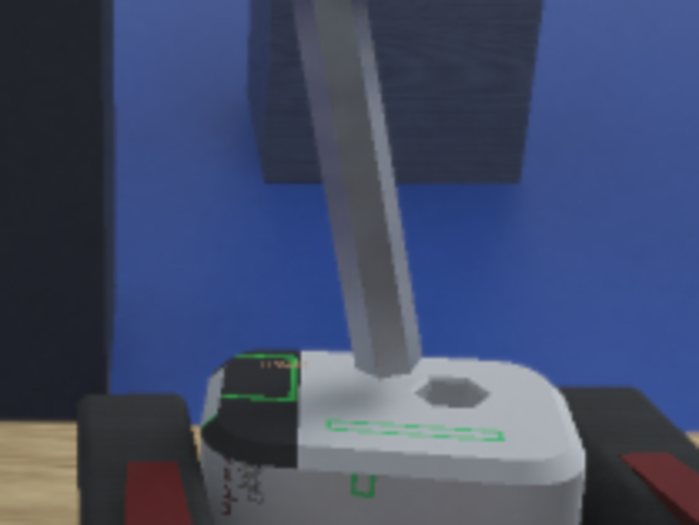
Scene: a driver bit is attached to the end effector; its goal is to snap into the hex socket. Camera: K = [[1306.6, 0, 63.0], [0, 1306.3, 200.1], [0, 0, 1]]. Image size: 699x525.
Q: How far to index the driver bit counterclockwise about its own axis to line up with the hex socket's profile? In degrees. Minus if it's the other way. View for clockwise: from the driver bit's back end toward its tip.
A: -8
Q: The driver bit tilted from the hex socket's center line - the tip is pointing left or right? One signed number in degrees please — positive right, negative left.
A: 11
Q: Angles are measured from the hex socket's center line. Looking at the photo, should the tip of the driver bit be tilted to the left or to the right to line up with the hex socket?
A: To the left.
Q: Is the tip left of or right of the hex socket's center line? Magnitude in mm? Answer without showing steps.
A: Left, 5.4 mm
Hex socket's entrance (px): [450, 391]
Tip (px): [389, 366]
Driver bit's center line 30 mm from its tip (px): [336, 45]
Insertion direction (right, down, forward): [0.02, 0.95, 0.31]
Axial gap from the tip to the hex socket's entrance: 2.2 mm
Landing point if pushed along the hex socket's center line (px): [388, 388]
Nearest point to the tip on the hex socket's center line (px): [451, 369]
